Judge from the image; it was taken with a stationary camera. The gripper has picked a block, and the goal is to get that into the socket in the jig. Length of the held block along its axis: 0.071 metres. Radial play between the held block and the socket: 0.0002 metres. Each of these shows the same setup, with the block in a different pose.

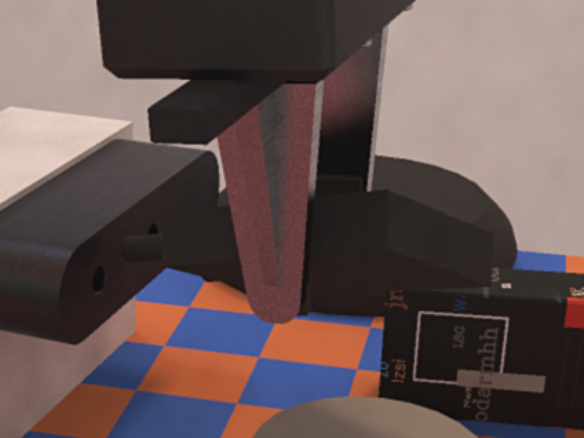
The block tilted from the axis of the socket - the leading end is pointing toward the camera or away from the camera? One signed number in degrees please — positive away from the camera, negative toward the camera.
19

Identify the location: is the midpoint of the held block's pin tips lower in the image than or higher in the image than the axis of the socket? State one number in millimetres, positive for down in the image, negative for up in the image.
-1

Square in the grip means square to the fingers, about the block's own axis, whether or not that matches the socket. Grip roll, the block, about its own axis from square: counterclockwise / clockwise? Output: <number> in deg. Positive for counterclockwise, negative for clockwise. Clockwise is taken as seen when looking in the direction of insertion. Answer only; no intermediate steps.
-32

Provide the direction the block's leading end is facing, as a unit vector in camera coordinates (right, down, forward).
[-0.76, 0.03, 0.65]

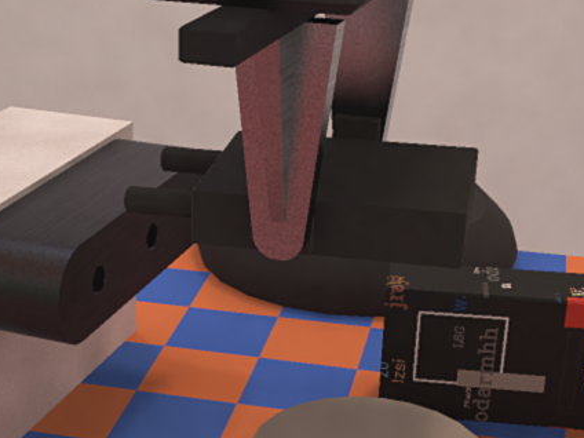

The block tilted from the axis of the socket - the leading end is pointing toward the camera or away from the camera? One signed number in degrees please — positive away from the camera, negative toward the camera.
-8

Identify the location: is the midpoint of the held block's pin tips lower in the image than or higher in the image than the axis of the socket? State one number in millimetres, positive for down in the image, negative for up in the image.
-18

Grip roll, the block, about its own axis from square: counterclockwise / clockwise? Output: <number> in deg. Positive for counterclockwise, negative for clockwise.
0

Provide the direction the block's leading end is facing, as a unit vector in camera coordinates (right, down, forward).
[-0.96, -0.11, 0.25]
